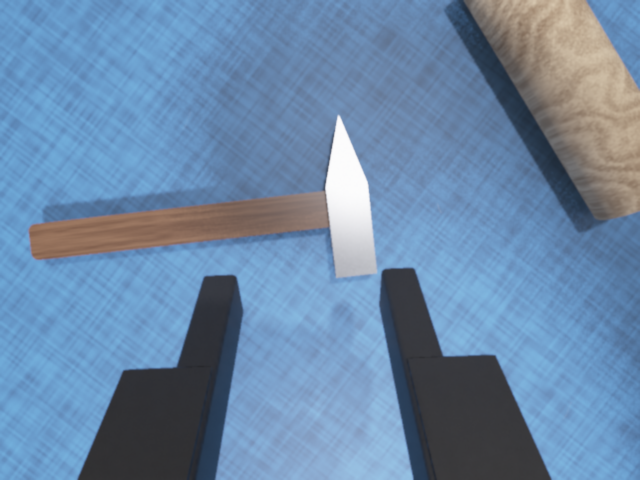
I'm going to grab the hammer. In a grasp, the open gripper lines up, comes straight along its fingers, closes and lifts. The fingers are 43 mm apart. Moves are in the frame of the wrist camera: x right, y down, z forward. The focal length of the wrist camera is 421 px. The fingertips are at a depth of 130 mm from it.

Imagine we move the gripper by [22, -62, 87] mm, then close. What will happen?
It's held firmly, and lifts cleanly.

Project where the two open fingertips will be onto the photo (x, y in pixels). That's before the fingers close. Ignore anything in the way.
[315, 151] and [398, 148]

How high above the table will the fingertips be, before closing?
11 mm

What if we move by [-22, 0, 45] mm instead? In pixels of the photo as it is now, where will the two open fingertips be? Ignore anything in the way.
[207, 280] and [310, 275]

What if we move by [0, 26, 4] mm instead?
[243, 372] and [377, 367]

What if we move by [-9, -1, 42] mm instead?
[237, 277] and [343, 273]

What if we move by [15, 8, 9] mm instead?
[290, 314] and [420, 309]
